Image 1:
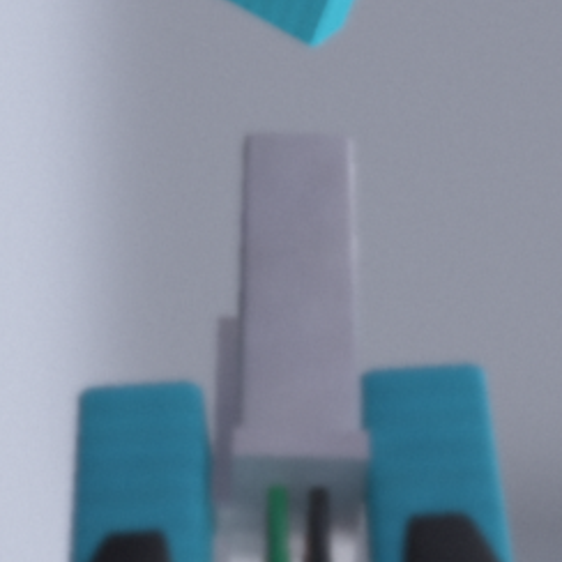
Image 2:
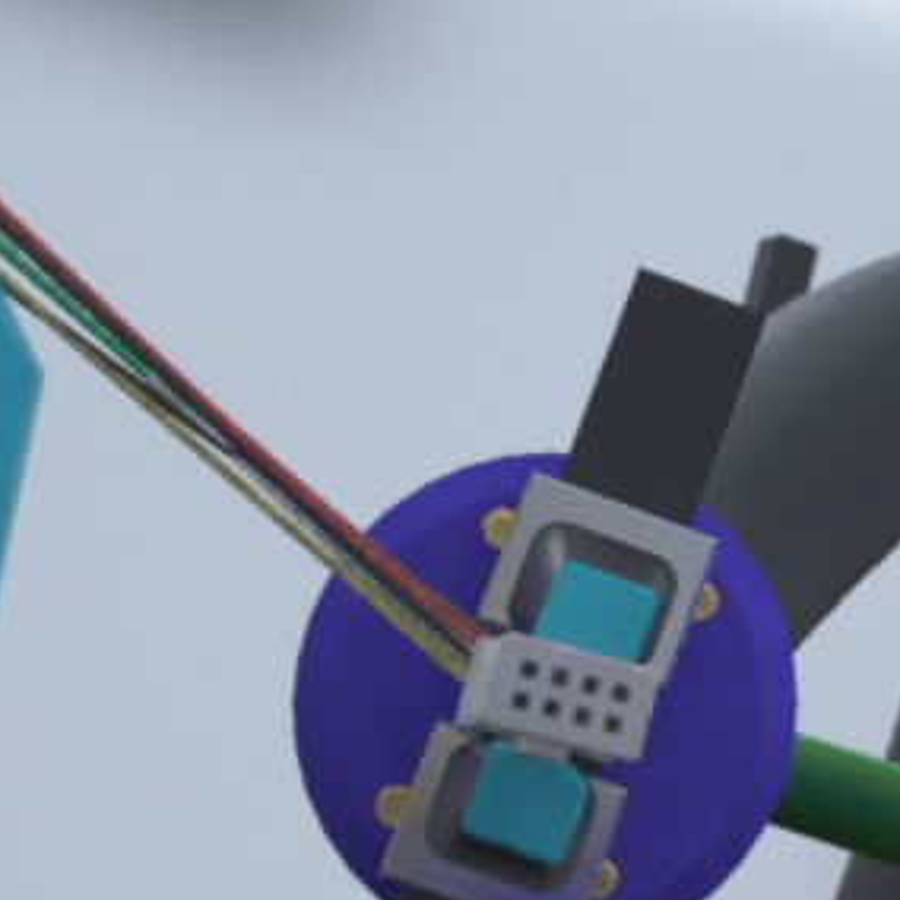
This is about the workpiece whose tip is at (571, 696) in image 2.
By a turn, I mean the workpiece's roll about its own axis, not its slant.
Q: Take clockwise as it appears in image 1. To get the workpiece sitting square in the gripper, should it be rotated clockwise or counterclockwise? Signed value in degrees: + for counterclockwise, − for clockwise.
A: 6
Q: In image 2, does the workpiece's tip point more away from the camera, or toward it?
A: toward
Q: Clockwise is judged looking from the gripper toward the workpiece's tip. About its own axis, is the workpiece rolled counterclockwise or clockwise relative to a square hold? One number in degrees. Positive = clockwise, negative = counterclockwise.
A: 6
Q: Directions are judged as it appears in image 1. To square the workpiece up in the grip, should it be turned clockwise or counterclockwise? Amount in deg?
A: counterclockwise, 6 deg
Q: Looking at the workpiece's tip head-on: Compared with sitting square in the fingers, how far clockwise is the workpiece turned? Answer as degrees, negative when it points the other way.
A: -6
